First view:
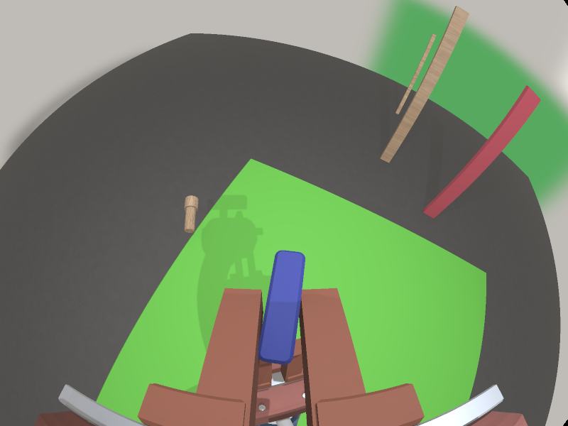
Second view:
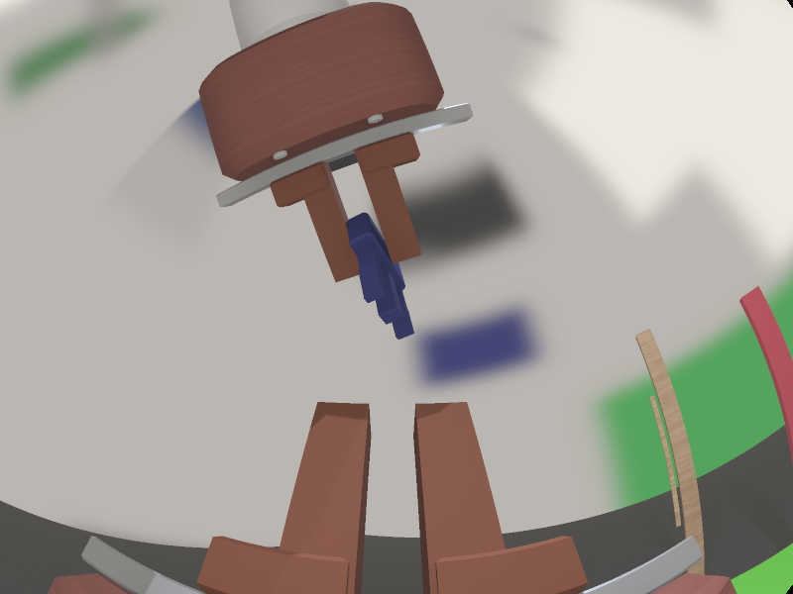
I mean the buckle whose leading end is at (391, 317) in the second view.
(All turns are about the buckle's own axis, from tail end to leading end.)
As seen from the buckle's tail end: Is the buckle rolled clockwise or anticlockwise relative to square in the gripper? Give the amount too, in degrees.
8° clockwise

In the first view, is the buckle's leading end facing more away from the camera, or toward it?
Away

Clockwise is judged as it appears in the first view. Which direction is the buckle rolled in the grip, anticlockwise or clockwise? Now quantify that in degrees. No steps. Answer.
8° clockwise

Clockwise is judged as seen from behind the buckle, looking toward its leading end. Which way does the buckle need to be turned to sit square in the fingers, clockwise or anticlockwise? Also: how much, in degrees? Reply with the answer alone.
8° anticlockwise
